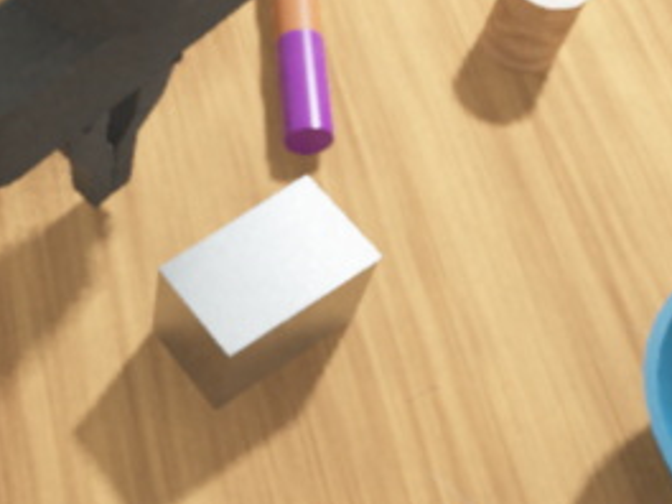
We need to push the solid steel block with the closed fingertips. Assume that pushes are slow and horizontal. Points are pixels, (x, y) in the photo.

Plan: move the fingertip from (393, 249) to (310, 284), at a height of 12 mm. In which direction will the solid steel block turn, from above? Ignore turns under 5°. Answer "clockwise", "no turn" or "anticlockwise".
no turn
